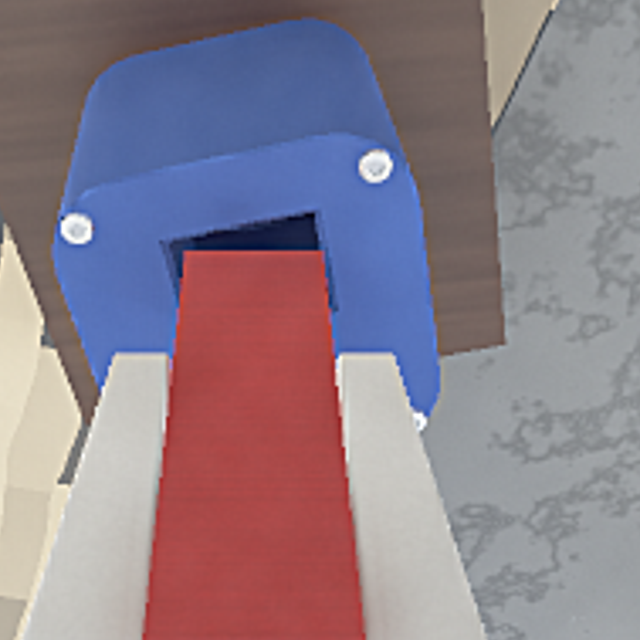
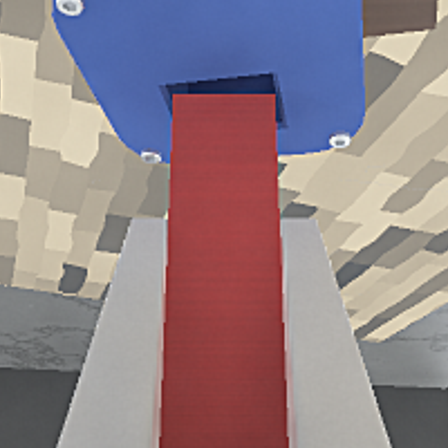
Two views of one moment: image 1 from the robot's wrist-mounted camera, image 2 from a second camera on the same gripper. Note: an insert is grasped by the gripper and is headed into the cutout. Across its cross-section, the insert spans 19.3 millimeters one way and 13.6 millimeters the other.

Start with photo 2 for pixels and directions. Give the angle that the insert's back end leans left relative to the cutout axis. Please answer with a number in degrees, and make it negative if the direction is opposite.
-2
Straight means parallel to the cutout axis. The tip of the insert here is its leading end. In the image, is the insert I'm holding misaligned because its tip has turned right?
No
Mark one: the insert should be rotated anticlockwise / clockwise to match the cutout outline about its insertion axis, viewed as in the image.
anticlockwise
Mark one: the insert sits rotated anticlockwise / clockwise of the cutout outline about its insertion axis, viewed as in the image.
clockwise
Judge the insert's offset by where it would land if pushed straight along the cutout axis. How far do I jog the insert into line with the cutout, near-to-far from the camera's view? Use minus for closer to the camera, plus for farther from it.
+1 mm
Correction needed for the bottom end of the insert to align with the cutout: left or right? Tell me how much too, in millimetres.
0 mm
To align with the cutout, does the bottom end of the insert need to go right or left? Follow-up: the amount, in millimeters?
0 mm
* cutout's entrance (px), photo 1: (251, 277)
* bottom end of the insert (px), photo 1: (253, 293)
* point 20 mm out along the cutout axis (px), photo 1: (257, 354)
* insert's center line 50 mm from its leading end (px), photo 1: (253, 534)
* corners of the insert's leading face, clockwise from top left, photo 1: (184, 250), (323, 250), (319, 333), (188, 333)
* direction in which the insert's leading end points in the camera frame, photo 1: [0.00, -0.61, 0.79]
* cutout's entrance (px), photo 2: (225, 107)
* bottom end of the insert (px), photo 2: (224, 116)
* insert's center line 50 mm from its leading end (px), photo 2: (224, 359)
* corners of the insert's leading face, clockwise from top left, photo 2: (173, 94), (274, 94), (270, 137), (177, 137)
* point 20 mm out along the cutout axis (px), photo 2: (221, 193)
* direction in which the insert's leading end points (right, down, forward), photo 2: [0.00, -0.91, 0.42]
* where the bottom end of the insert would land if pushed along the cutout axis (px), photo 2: (224, 104)
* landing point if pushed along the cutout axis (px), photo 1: (253, 282)
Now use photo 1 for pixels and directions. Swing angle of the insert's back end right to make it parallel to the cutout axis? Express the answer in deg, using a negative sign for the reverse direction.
2
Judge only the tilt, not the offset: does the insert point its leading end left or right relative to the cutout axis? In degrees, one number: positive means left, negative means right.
-2
